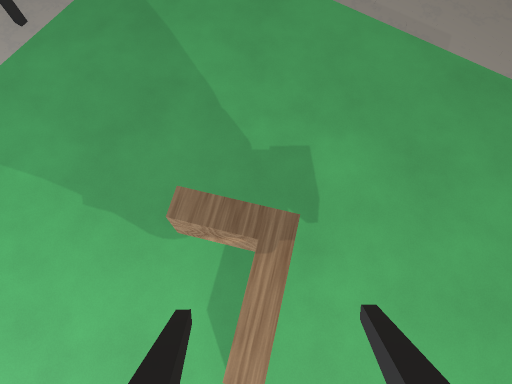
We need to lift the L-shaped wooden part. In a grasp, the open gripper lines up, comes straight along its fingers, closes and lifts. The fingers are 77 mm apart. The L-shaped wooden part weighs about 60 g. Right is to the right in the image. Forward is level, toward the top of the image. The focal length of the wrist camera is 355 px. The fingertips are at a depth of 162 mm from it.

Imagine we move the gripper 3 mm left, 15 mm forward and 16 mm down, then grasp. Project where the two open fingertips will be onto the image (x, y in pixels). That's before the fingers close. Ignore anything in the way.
(193, 286) and (343, 282)

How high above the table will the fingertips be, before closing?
40 mm

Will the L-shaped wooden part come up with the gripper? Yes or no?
No

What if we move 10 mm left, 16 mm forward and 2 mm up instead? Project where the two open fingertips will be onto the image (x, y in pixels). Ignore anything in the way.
(171, 278) and (336, 274)

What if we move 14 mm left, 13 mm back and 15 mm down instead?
(166, 345) and (326, 340)

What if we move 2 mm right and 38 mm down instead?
(207, 318) and (345, 315)

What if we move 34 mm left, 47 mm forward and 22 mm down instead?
(143, 228) and (280, 225)

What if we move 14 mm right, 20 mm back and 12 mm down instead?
(223, 361) and (387, 356)

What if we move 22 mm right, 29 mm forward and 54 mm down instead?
(243, 271) and (366, 268)

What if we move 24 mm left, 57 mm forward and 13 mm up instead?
(144, 188) and (304, 184)
